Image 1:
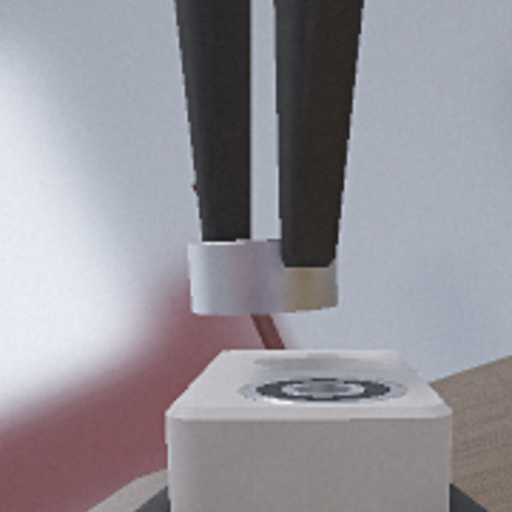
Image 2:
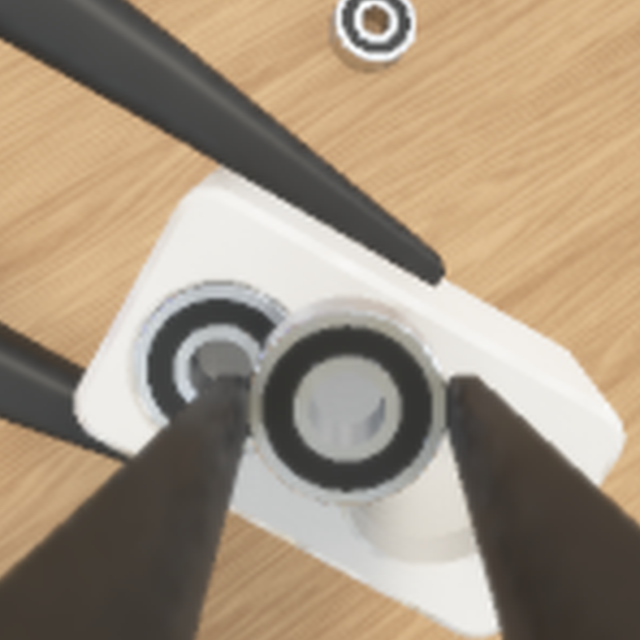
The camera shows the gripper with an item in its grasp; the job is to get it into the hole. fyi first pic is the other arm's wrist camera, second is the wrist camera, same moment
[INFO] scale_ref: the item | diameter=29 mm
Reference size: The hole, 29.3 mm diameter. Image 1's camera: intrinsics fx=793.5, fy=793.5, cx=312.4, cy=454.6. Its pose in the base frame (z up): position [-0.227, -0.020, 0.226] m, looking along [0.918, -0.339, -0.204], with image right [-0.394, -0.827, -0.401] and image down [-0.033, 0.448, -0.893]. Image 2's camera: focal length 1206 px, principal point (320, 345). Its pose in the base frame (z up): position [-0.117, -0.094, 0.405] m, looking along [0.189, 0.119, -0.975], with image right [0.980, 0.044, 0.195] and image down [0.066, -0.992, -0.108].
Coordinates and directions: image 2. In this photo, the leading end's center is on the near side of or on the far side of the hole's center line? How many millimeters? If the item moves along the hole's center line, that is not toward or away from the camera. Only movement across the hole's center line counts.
near side, 22.4 mm

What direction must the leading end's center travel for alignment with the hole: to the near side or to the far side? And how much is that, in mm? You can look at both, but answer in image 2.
far side, 22.4 mm

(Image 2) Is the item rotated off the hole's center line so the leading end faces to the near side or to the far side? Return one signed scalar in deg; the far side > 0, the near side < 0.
3

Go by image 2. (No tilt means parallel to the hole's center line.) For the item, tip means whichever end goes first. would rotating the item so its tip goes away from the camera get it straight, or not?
no

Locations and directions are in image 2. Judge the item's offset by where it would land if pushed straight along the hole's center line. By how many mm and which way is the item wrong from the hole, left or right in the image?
11.3 mm left

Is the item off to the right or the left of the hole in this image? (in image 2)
The left
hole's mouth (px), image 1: (320, 361)
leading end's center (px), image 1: (265, 307)
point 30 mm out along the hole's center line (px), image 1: (319, 226)
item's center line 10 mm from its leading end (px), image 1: (262, 255)
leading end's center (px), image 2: (347, 389)
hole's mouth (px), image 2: (429, 486)
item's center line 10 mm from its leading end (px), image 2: (347, 404)
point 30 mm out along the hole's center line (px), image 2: (443, 559)
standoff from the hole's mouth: 13.6 mm
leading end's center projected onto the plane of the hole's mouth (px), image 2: (347, 366)
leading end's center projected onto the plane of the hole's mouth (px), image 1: (267, 375)
